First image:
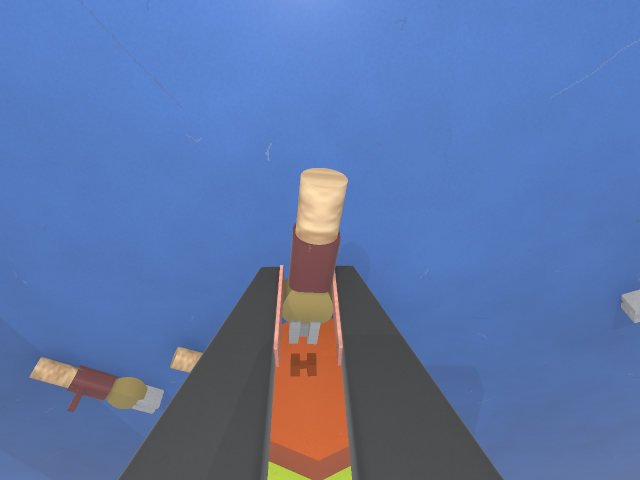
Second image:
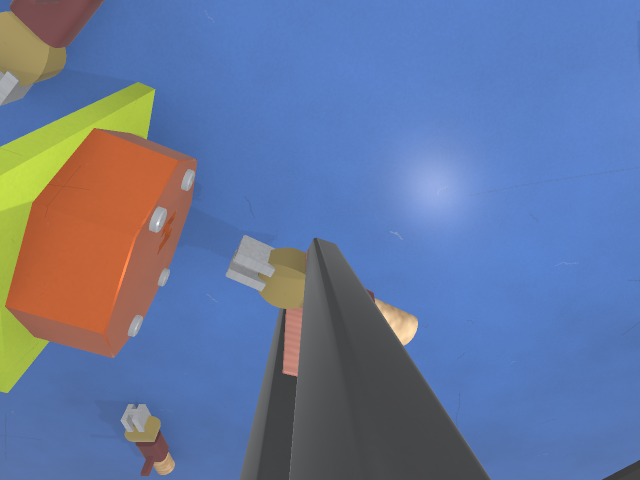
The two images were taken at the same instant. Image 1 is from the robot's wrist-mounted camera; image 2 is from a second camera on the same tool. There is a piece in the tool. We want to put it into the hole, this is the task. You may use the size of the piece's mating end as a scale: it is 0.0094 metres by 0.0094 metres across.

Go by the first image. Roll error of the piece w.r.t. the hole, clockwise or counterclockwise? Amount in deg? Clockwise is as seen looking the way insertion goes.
0 degrees
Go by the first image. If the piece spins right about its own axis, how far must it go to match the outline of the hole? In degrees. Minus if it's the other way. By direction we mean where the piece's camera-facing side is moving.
0
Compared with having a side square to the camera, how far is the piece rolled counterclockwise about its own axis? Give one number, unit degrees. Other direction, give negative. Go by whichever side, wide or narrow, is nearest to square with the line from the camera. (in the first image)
7
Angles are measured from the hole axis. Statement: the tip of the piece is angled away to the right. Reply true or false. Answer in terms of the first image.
false
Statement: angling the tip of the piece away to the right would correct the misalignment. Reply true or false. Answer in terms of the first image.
true
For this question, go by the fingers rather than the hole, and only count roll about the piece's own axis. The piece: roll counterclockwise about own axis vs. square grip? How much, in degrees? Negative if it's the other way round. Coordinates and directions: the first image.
0
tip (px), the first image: (302, 332)
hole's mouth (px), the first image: (303, 364)
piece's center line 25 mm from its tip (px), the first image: (309, 282)
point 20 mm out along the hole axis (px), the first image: (302, 332)
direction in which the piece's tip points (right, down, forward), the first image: [-0.11, 0.77, 0.63]
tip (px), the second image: (234, 254)
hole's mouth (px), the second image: (167, 231)
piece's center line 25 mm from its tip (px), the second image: (310, 288)
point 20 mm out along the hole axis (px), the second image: (236, 255)
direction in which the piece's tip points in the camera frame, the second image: [-0.87, -0.42, -0.25]
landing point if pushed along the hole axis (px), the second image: (167, 231)
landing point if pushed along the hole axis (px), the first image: (303, 364)
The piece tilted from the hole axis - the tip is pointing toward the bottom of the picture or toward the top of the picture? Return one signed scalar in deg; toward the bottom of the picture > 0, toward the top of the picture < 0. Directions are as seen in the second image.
-5
